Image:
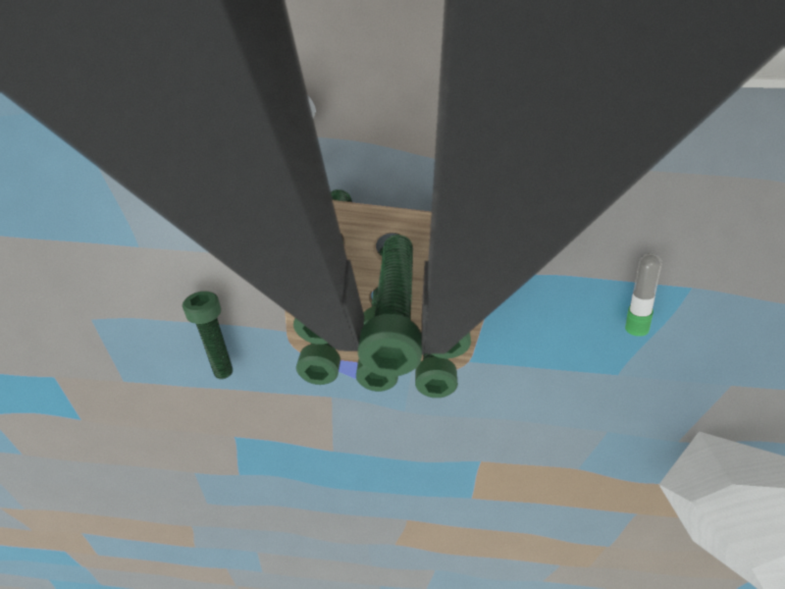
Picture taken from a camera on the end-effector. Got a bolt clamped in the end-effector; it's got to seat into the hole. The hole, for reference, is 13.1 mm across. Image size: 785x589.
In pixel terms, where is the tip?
[398, 246]
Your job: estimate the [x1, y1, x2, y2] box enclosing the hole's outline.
[375, 234, 408, 262]
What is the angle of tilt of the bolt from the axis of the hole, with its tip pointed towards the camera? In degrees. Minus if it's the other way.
0
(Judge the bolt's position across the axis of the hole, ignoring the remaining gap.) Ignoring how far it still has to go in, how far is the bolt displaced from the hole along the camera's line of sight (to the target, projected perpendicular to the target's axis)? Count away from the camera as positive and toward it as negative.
-2 mm
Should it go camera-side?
No.
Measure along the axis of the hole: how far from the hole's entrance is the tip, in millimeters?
1 mm
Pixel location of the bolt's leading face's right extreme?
[412, 248]
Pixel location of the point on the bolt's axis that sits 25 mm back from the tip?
[395, 285]
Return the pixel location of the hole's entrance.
[391, 248]
